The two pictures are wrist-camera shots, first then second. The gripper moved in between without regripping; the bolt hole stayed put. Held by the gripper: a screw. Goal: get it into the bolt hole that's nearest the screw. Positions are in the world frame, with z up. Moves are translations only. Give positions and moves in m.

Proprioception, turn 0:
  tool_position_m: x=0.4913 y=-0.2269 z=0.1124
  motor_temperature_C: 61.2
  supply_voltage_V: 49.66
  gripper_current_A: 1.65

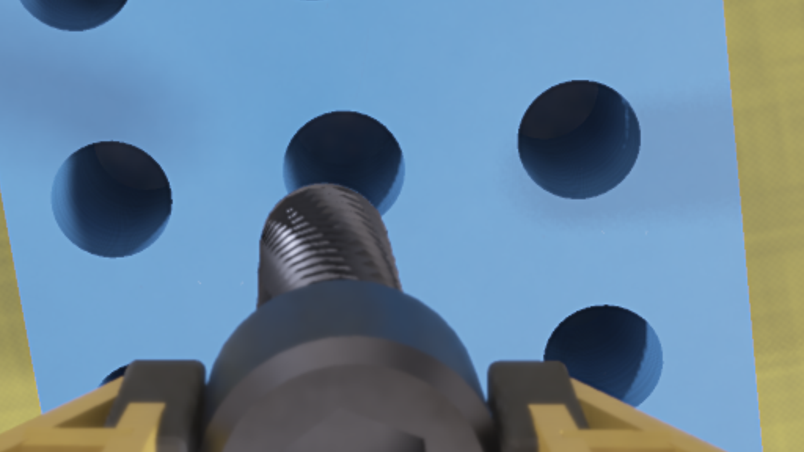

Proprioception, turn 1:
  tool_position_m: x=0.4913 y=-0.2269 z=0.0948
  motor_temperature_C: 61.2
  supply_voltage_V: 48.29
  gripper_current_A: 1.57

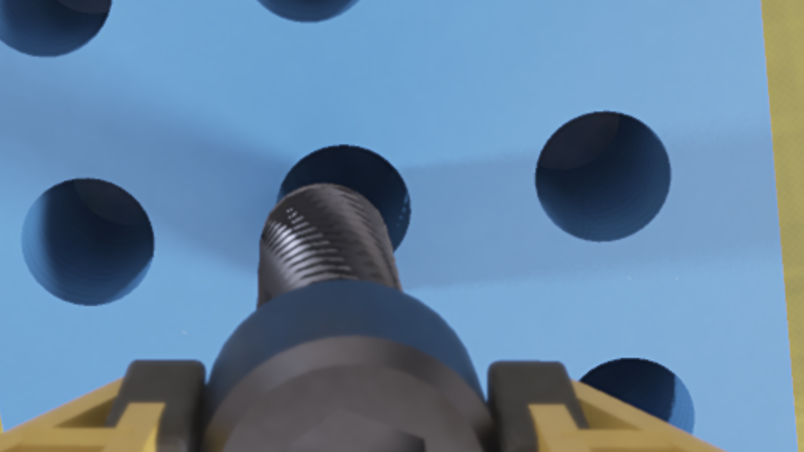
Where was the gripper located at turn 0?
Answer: x=0.4913 y=-0.2269 z=0.1124

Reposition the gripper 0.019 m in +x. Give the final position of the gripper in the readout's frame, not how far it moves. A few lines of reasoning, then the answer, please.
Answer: Now at x=0.4913 y=-0.2269 z=0.0948
Move by x=0.0190 y=0.0000 z=0.0000
x: 0.4913 + 0.0190 = 0.5103
y: -0.2269 + 0.0000 = -0.2269
z: 0.0948 + 0.0000 = 0.0948
Answer: x=0.5103 y=-0.2269 z=0.0948
